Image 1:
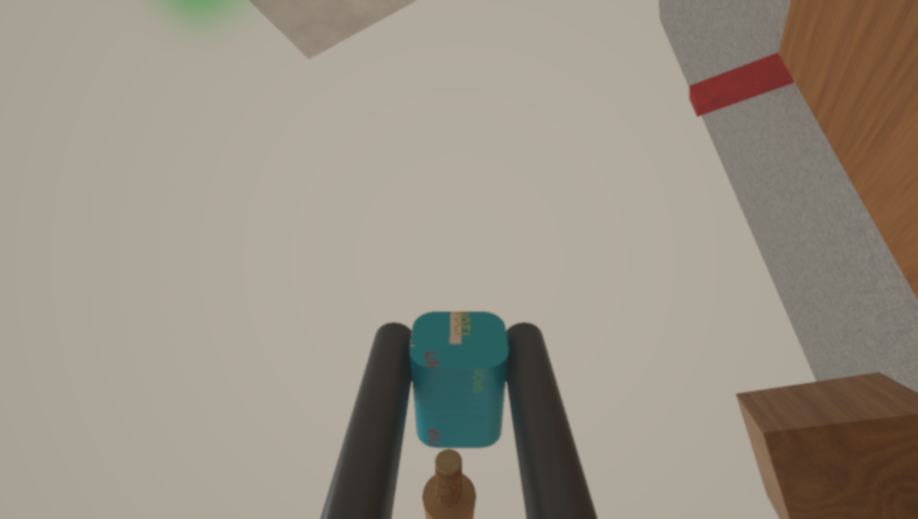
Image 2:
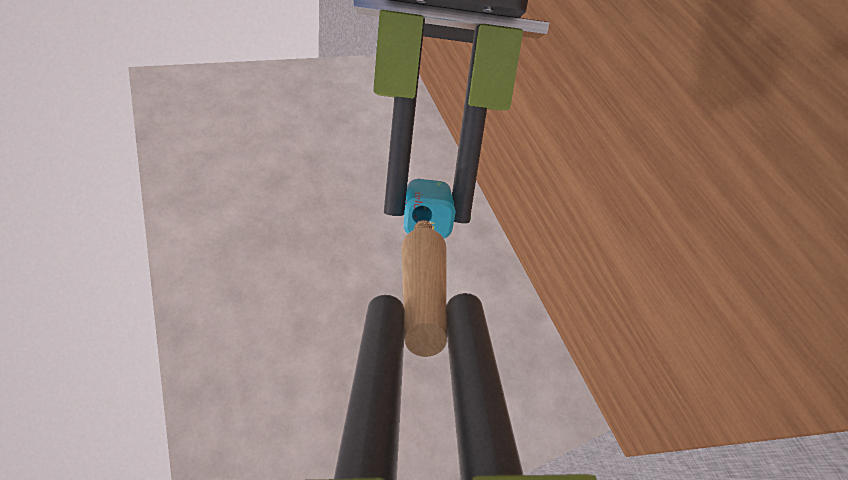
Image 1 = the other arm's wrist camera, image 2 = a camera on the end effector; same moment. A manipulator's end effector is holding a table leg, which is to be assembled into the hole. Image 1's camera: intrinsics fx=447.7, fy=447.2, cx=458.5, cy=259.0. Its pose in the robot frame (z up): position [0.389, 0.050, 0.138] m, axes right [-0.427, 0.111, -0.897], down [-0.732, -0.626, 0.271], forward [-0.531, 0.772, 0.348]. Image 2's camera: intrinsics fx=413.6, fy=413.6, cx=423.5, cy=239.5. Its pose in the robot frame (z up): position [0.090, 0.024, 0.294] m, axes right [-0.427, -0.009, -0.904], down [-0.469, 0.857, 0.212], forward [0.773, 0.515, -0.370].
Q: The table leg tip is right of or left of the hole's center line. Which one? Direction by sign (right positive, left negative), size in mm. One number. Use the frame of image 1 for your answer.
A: 0.6

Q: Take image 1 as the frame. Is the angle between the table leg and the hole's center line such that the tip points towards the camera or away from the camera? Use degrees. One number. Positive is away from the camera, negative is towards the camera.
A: 0

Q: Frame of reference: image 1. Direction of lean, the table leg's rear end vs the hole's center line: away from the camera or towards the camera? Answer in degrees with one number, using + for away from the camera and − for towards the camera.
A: 0
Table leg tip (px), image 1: (448, 460)
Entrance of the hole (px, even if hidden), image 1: (446, 427)
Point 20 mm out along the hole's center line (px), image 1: (446, 462)
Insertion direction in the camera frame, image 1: [0.00, -0.84, -0.55]
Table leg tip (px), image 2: (423, 229)
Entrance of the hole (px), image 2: (422, 215)
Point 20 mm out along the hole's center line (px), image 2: (422, 229)
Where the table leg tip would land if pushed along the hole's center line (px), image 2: (423, 215)
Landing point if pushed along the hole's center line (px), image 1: (447, 427)

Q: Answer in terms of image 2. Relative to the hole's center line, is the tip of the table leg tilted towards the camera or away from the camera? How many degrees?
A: 0°

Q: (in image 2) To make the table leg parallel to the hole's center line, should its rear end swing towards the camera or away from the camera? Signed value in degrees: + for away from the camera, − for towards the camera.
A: 0
